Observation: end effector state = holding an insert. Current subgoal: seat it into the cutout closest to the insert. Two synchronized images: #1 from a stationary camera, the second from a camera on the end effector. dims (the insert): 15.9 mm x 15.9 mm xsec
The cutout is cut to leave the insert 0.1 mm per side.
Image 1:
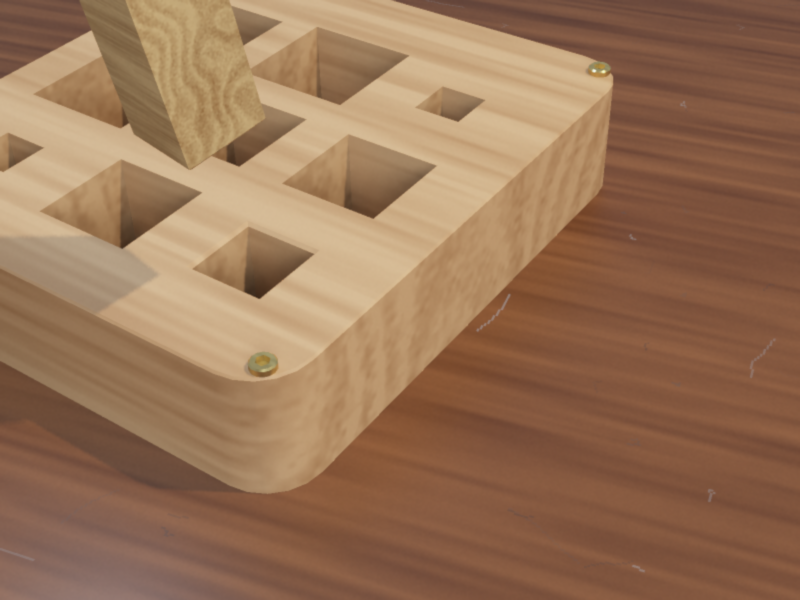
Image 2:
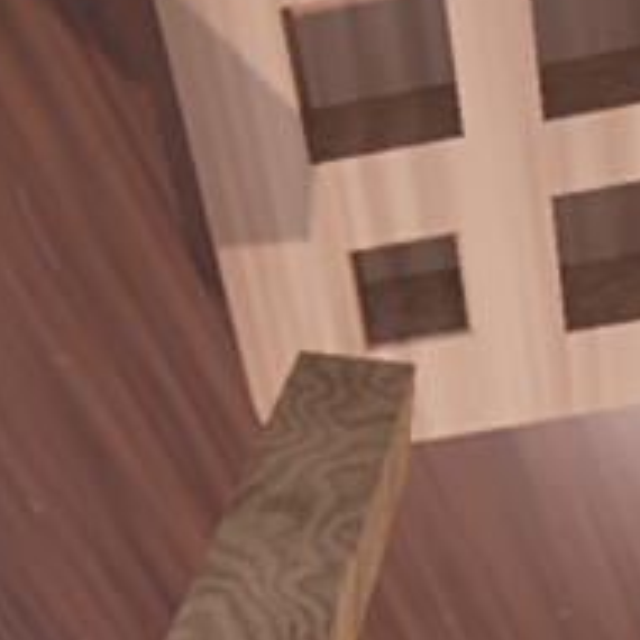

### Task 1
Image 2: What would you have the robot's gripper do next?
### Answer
Tilt the insert's rear end 11° right and 2° farther from the camera, pivoting on its leading end. Turn it 13° counterclockwise, as seen from its rear end. Move the insert 9 mm right and 1 mm closer to the camera. Then push it straight in.
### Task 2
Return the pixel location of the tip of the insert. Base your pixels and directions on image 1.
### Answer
(200, 130)
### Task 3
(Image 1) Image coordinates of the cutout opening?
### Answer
(253, 258)
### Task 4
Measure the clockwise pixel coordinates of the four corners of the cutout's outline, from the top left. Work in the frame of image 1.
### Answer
(191, 265), (247, 223), (314, 250), (259, 296)
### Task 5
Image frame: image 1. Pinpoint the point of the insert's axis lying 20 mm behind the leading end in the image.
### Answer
(164, 27)
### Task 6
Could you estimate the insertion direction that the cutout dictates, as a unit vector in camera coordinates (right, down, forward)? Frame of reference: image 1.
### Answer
[0.02, 0.78, 0.63]
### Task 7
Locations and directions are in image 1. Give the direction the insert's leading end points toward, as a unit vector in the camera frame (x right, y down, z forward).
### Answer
[0.17, 0.69, 0.70]
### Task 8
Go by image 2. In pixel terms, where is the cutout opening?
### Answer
(410, 292)
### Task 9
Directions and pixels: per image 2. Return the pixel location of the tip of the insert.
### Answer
(355, 406)
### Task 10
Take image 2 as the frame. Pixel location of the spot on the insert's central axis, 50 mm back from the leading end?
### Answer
(279, 610)
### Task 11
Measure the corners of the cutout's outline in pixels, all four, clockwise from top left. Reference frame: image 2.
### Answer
(349, 253), (456, 234), (470, 331), (367, 348)
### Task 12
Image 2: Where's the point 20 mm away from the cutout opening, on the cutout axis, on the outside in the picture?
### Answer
(416, 354)
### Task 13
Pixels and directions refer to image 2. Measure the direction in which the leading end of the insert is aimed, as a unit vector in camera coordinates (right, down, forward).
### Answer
[0.20, -0.58, 0.79]
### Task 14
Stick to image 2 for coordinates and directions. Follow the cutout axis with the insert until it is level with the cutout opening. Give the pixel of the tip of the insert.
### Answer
(352, 303)
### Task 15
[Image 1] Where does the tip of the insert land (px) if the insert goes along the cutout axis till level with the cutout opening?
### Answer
(221, 283)
